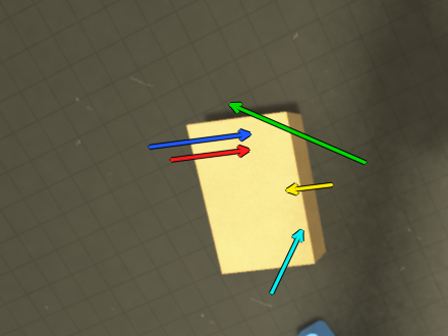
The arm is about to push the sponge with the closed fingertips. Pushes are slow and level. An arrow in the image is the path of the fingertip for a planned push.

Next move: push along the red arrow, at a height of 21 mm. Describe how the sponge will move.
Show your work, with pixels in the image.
The push goes from (171, 159) to (247, 150).
In the image, it goes mostly right.
The center of mass is at (261, 193).
The push's line passes above the center of mass.
Pushing right, above the center of mass, turns it clockwise.
Answer: It slides, and turns clockwise by about 30° (seen from above).
